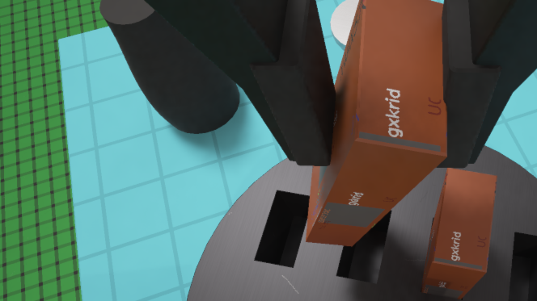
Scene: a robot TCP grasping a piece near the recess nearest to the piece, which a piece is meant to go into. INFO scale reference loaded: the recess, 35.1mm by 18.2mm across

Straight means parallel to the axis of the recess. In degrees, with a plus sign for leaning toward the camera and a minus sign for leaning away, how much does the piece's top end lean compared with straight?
+10°
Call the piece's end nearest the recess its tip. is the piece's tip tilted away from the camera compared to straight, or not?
yes
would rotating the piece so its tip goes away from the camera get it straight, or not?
no
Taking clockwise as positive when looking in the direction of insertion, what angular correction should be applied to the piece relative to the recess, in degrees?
10°
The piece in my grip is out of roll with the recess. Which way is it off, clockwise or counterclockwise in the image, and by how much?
Counterclockwise, by 10°.
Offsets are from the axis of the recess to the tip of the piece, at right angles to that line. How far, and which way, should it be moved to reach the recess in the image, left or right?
8 mm right
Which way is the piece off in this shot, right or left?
It's off to the left.
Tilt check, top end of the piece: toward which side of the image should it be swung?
Left
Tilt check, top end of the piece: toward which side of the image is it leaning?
Right
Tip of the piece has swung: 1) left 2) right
1
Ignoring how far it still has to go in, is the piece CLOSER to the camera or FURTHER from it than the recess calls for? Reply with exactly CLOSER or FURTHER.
FURTHER
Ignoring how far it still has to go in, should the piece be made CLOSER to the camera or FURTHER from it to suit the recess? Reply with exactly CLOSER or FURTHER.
CLOSER
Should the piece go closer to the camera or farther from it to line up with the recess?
Closer
